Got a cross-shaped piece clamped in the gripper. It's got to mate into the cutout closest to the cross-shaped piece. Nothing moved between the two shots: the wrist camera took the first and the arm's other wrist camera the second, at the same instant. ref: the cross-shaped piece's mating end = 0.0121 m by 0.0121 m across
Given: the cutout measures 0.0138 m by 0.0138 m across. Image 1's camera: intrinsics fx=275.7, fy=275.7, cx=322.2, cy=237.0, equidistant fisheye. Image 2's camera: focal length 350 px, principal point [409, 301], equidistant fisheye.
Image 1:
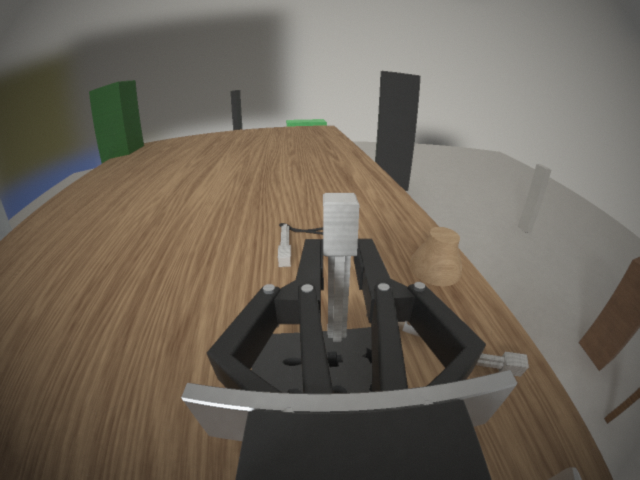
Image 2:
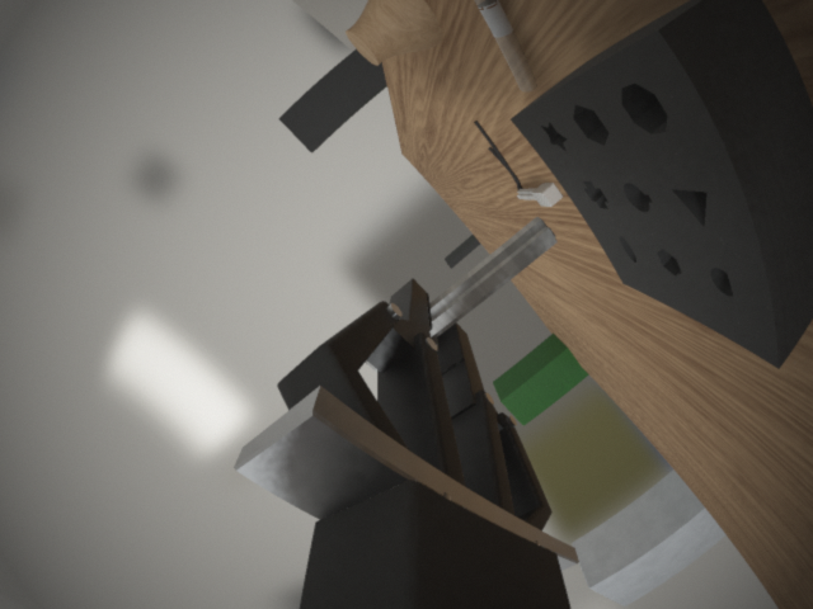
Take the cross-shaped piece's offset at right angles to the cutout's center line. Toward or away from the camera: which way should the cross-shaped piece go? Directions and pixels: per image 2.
Toward the camera
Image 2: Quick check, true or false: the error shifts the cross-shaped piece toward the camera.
False
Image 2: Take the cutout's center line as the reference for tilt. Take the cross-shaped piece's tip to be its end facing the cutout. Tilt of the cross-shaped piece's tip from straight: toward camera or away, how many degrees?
Toward, 6°
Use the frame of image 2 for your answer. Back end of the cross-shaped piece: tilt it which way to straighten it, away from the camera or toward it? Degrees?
Toward the camera, 6°
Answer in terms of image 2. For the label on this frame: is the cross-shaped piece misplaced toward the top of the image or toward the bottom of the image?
Top
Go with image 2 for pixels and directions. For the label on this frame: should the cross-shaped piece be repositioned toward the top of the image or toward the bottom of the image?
Bottom
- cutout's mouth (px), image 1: [333, 359]
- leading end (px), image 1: [336, 335]
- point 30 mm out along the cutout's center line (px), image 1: [334, 334]
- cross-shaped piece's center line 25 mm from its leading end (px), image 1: [337, 307]
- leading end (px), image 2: [548, 228]
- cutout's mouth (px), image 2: [595, 195]
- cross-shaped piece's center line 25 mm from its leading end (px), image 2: [500, 266]
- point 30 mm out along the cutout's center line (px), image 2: [544, 240]
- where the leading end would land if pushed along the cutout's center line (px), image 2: [590, 191]
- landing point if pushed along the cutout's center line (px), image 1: [335, 356]
